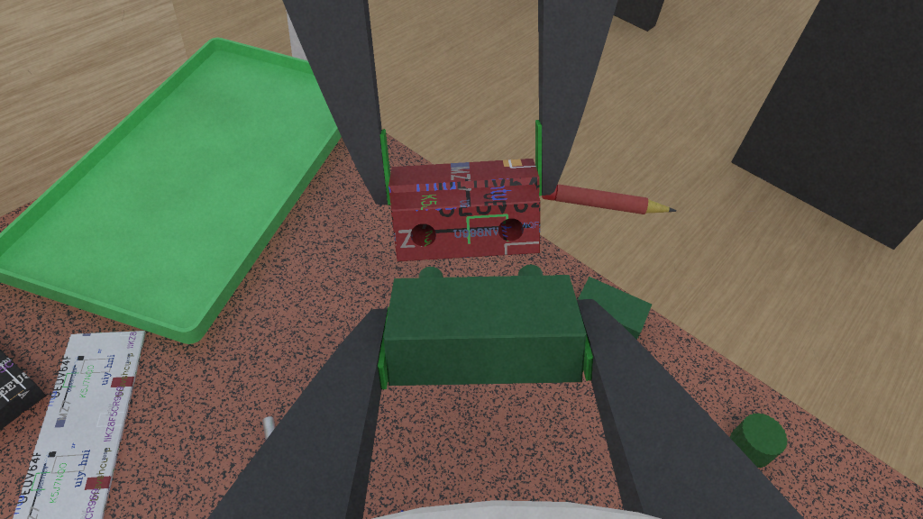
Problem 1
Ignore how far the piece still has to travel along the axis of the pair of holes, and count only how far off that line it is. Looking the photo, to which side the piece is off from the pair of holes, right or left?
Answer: Right

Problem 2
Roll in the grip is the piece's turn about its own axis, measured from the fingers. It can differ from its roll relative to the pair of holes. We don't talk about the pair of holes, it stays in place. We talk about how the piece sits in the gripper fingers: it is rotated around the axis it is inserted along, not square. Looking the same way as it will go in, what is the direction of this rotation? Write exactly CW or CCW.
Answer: CW

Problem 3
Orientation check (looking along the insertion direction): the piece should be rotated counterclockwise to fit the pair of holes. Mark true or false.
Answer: True

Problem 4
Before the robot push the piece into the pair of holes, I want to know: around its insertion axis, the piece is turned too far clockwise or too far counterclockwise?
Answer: Too far clockwise

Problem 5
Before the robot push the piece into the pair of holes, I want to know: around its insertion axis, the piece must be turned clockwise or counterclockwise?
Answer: Counterclockwise
